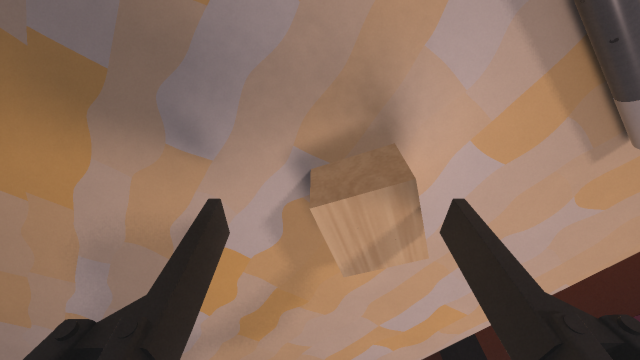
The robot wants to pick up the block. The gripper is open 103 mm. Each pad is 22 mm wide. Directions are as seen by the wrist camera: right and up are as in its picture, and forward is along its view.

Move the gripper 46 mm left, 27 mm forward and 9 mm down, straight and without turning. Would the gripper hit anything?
Yes

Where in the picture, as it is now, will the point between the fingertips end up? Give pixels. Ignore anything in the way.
(253, 225)
